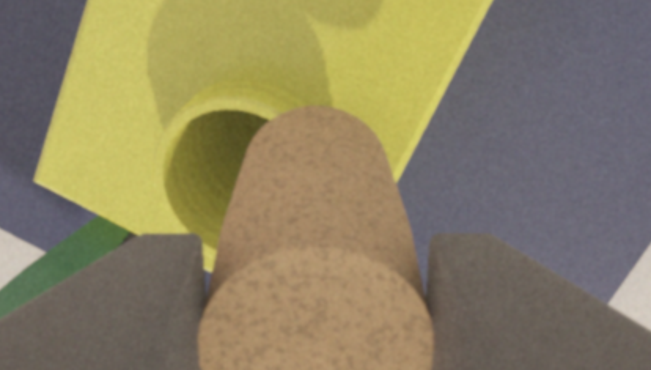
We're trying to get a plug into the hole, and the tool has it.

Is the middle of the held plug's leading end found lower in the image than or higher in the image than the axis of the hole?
higher

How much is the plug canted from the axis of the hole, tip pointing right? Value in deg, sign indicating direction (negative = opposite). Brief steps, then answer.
Tip at (316, 174)
30 mm back along its center line: (316, 282)
If it were straight, that would be at (251, 276)
The difference has a component of 62.9 px right
At about 8.2 px/mm, that's 62.9 / 8.2 = 7.7 mm
Its rear end leans asin(7.7 / 30) = 15° that way, so its tip points left
Answer: -15

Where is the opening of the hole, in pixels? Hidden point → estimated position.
(239, 186)

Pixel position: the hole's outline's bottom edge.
(241, 258)

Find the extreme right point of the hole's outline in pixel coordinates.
(317, 195)

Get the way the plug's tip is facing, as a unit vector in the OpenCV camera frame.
[0.00, -0.53, 0.85]

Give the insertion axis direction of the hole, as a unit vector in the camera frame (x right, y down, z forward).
[0.26, -0.50, 0.82]

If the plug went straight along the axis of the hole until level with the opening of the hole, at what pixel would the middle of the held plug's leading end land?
(326, 157)

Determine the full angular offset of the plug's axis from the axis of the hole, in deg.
15°
